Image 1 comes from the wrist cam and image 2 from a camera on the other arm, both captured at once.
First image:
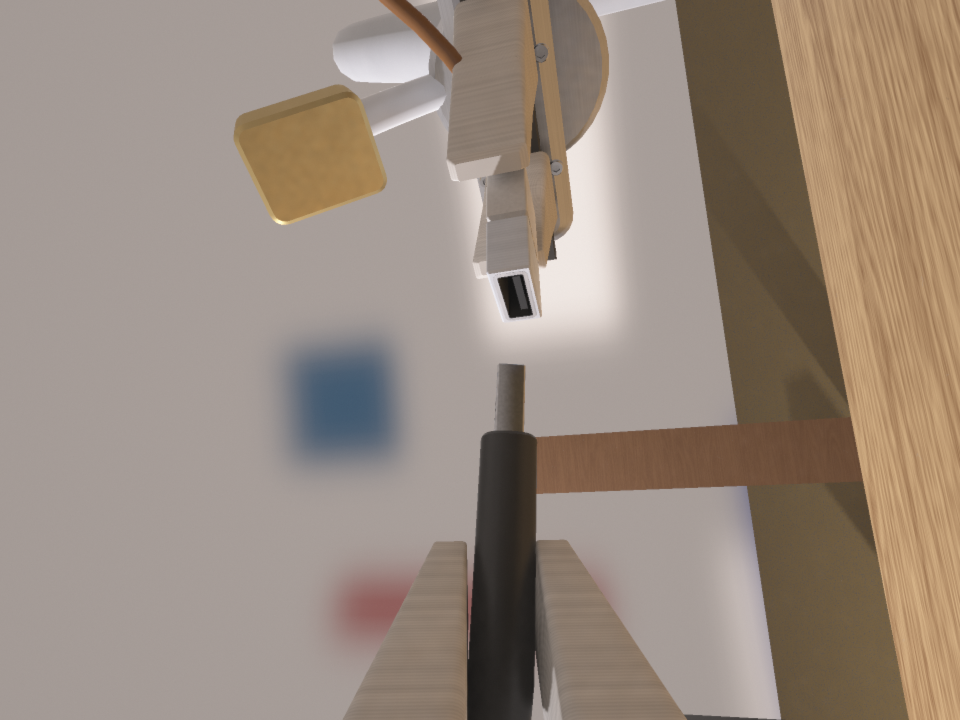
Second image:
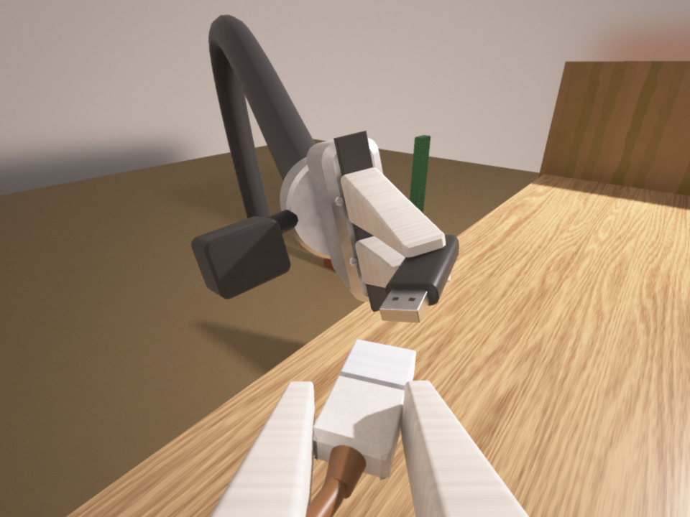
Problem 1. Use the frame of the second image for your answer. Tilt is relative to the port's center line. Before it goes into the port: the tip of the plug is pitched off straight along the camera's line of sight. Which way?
Away from the lens
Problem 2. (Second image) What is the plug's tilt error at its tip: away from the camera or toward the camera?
The tip is off by 6° away from the camera.
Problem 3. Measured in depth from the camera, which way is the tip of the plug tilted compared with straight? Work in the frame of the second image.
Away from the camera
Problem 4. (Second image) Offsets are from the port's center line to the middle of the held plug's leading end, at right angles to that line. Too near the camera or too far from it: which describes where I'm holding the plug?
Too near the camera.
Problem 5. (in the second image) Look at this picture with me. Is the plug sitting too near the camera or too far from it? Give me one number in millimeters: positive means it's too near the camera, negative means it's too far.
+2 mm
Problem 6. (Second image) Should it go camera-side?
No.
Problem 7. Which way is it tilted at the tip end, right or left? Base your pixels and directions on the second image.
left
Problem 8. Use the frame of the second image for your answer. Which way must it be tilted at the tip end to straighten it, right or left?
right
